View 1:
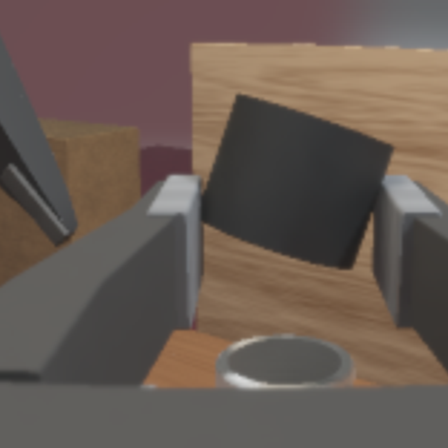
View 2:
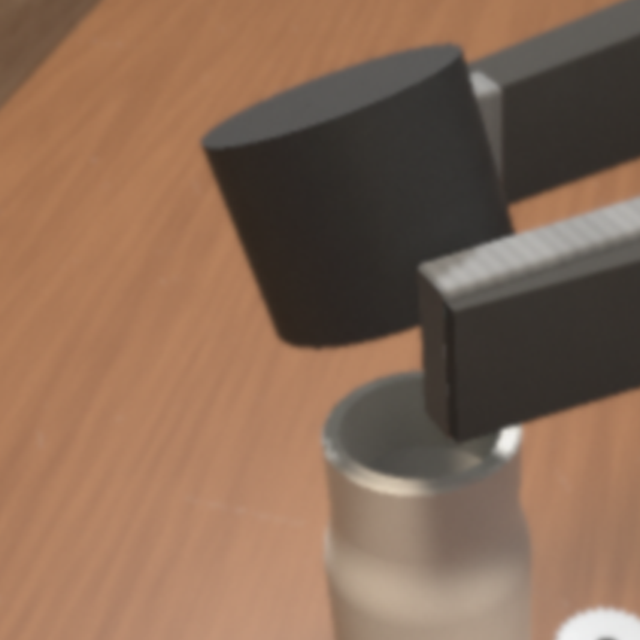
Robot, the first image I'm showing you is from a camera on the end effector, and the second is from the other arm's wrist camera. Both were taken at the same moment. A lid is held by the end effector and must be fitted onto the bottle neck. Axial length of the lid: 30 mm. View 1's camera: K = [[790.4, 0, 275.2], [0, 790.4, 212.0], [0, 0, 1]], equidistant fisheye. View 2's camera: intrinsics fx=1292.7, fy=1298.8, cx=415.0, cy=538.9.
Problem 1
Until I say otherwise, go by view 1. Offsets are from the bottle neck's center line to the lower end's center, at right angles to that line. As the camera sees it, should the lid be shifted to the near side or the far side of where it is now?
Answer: the near side

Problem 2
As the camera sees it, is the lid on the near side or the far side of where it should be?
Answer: the far side

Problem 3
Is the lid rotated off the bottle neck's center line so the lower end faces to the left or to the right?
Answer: Left

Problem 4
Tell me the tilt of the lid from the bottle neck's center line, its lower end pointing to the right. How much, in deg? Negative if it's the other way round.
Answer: -18

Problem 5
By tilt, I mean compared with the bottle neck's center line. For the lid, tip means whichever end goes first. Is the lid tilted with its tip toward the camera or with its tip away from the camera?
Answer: It's tilted 9° with its tip toward the camera.
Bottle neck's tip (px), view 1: [284, 360]
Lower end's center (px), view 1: [274, 241]
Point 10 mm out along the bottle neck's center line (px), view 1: [285, 322]
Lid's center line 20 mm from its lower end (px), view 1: [302, 161]
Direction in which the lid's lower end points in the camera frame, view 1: [-0.32, 0.94, 0.08]
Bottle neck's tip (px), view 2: [420, 426]
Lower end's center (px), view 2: [397, 290]
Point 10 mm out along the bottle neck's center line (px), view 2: [418, 377]
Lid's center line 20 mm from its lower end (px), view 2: [353, 162]
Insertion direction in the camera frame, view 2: [0.05, 0.73, 0.68]
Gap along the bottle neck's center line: 28.9 mm
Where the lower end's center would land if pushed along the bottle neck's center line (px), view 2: [407, 441]
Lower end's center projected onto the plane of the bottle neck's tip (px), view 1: [274, 354]

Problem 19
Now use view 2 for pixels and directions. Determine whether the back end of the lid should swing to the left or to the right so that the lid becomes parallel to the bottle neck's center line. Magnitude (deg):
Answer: 15° right
